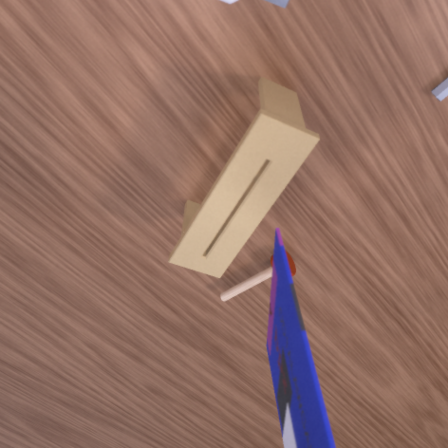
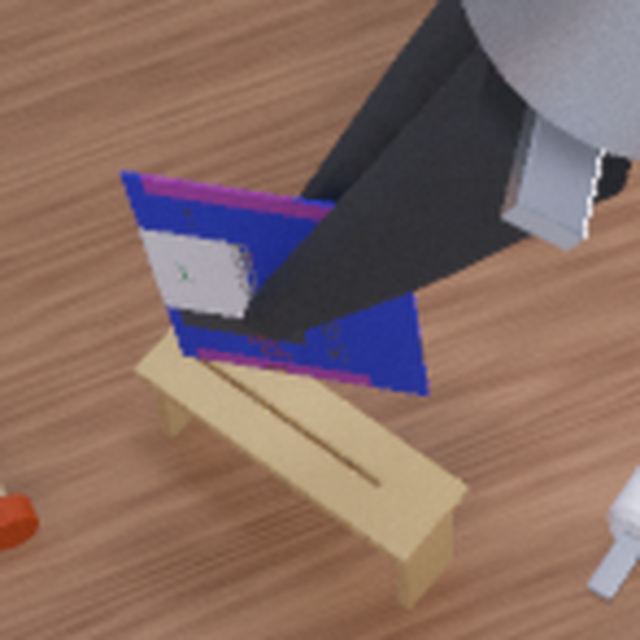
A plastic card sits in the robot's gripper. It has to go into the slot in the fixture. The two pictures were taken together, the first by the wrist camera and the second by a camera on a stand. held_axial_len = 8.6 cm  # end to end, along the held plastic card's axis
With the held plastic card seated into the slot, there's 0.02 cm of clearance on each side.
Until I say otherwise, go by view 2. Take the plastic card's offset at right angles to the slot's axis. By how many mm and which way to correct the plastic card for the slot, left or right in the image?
5 mm left
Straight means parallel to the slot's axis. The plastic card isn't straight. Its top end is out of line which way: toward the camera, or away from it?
toward
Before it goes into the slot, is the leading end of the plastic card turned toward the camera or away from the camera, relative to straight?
away
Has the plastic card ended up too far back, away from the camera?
No
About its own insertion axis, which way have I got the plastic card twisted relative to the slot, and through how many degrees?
Counterclockwise, through 26.4 degrees.
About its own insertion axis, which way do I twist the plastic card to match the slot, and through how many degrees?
Clockwise, through 26.4 degrees.
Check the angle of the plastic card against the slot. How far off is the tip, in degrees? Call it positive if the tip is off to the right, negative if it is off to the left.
+3.4°
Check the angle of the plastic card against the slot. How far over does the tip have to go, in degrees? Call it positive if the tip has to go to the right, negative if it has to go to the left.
-3.4°
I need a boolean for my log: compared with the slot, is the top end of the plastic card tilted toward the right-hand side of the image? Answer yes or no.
no
